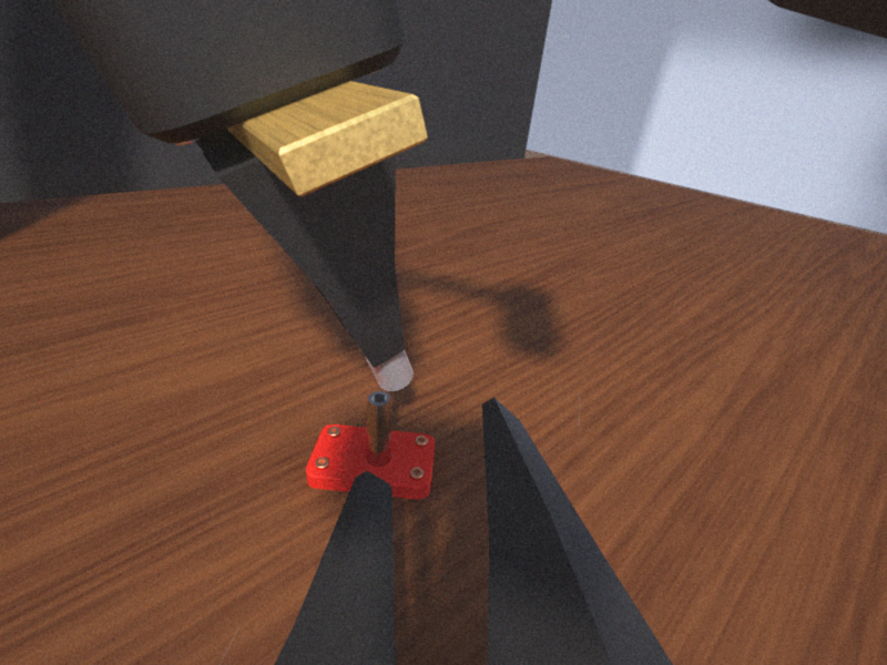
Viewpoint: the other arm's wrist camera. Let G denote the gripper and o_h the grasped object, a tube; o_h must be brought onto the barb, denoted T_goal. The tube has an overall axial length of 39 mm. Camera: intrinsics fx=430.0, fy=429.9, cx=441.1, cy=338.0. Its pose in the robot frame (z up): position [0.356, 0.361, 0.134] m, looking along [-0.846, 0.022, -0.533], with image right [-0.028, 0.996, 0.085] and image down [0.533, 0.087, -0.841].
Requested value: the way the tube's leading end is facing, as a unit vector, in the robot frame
[-0.19, 0.30, -0.93]
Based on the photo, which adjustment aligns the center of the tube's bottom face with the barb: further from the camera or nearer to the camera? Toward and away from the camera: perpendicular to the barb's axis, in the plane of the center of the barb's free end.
Nearer
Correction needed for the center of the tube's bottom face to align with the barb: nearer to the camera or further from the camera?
Nearer
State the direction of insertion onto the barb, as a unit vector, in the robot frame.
[0.00, 0.00, -1.00]
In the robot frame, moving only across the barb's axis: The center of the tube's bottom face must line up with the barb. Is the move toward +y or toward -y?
-y
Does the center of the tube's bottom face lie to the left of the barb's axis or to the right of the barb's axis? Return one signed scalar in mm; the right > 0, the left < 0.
+5.6
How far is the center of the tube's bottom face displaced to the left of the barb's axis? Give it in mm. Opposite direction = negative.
-5.6
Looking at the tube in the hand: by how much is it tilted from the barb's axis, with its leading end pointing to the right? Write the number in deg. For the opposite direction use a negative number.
+18.6
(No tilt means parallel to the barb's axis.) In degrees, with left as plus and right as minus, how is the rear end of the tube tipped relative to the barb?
+18.6°
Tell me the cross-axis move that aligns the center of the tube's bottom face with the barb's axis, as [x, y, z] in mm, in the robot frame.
[3.3, -5.2, 0.0]
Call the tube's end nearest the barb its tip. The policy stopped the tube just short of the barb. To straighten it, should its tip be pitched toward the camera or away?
Its tip should be pitched toward the camera.
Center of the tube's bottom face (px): [396, 377]
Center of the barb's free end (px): [379, 398]
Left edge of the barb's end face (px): [368, 398]
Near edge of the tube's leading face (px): [396, 391]
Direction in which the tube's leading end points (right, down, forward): [0.22, 0.71, 0.67]
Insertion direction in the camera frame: [-0.09, 0.84, 0.53]
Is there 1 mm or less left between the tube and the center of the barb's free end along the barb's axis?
No
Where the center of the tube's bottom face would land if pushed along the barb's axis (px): [395, 393]
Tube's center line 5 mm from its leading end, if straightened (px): [396, 365]
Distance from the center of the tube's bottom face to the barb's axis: 6.1 mm
